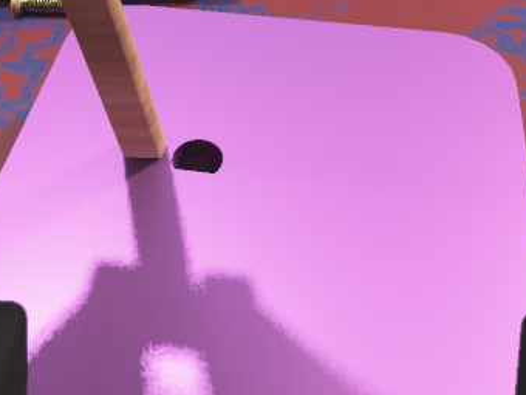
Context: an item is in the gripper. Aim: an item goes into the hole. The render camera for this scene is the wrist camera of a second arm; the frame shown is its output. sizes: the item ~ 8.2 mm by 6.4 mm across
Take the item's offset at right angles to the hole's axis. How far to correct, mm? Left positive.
-9.6 mm
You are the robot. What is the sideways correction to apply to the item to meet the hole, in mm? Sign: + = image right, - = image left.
+9.6 mm
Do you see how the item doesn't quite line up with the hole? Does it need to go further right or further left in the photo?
It needs to go further right.
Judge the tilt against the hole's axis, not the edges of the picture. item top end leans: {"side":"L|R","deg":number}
{"side":"L","deg":6.7}
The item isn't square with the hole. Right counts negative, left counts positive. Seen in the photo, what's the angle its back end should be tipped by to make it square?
-6.7°
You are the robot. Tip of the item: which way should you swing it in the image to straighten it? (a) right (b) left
b
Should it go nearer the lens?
Yes
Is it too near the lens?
No
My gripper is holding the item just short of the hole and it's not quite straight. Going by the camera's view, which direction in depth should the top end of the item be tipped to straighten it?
Away from the camera
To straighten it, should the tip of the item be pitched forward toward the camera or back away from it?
The tip should be pitched forward toward the camera.
